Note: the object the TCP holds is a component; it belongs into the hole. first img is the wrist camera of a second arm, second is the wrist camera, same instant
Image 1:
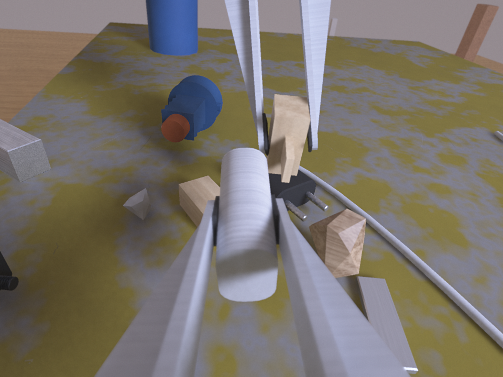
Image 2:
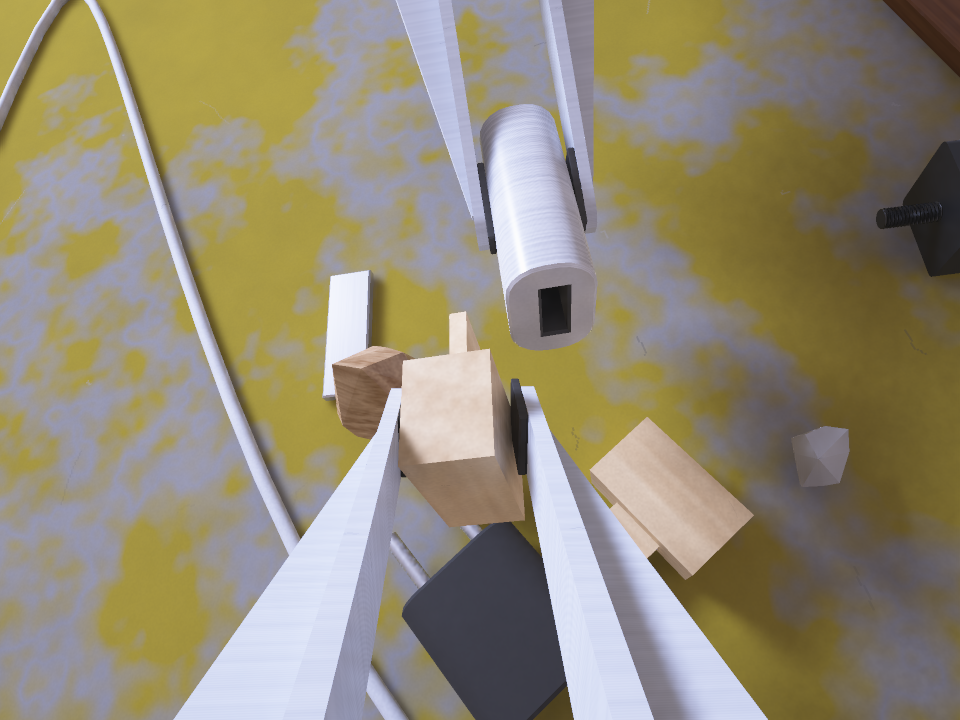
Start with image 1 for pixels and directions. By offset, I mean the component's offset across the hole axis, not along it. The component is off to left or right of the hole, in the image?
Right
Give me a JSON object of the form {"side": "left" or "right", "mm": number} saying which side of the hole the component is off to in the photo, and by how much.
{"side": "right", "mm": 20.6}
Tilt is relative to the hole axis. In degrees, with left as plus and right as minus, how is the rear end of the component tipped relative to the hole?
-4.5°
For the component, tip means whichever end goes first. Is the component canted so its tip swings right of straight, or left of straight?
Left
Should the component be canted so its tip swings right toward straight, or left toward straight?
Right
